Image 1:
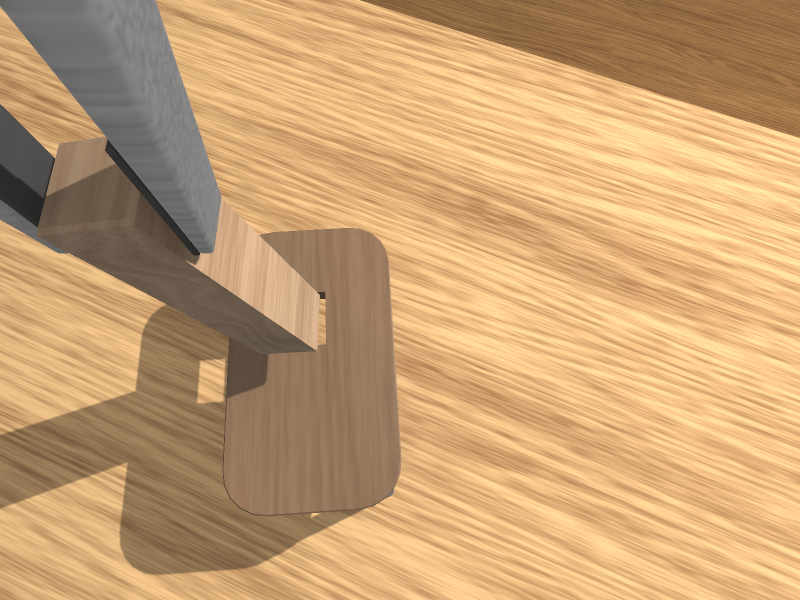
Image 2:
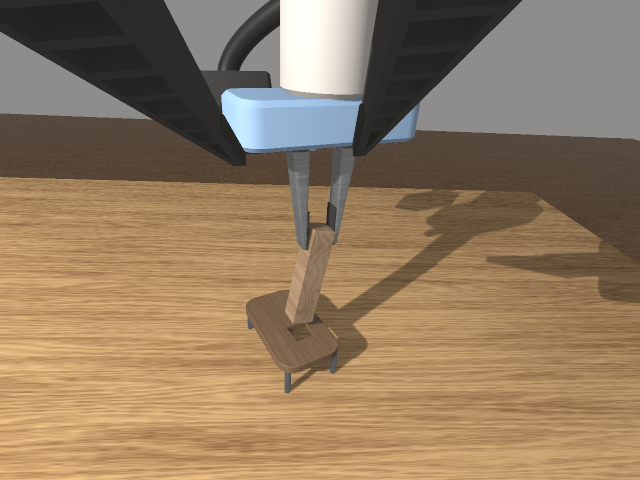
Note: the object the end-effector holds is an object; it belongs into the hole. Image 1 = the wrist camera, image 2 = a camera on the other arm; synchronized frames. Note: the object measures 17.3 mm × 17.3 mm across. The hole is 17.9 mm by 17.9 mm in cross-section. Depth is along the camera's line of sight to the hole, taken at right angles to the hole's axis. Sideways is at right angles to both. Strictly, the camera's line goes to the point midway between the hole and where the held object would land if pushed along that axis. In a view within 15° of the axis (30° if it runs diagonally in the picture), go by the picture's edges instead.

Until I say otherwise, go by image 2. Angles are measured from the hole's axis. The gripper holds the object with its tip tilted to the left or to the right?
The tip is tilted to the left.

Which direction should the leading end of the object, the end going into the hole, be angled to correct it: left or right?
right

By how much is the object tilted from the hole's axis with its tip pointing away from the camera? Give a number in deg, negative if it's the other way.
-6

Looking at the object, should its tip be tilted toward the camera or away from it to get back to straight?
away

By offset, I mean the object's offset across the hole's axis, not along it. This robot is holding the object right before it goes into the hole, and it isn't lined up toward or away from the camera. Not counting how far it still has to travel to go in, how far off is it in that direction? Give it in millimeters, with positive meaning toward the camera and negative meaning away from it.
-4.6 mm

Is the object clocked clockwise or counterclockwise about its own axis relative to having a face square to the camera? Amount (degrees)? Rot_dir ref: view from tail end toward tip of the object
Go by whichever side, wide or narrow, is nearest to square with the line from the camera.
32° counterclockwise

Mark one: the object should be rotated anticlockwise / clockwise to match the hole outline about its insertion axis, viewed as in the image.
anticlockwise

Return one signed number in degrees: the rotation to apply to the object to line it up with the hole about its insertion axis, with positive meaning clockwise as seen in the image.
-4

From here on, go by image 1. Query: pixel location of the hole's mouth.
(297, 319)

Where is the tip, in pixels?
(292, 325)

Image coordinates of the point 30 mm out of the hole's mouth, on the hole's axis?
(277, 283)

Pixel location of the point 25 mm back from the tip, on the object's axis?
(254, 297)

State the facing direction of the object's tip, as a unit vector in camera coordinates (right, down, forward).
[0.20, 0.33, 0.92]

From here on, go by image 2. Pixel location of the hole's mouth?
(301, 330)

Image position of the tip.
(298, 317)

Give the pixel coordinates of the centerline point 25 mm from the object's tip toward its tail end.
(304, 291)

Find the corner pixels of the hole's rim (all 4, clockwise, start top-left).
(286, 327), (305, 321), (315, 334), (296, 341)

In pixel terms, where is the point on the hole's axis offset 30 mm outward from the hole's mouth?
(302, 302)

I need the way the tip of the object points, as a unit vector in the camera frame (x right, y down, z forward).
[-0.22, 0.90, 0.37]

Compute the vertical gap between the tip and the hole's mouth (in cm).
1.03

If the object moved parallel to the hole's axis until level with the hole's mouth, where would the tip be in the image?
(297, 327)

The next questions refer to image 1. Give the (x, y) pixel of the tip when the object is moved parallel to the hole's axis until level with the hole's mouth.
(298, 335)

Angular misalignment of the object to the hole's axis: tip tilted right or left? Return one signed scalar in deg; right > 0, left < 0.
+11

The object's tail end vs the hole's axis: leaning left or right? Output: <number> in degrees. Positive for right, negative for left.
-11
